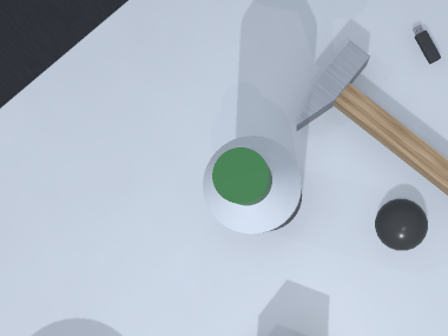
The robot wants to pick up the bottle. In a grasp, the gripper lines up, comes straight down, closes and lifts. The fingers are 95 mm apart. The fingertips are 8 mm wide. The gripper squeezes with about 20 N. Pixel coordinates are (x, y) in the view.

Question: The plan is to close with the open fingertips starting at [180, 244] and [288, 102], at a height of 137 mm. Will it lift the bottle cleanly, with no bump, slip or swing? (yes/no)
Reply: yes
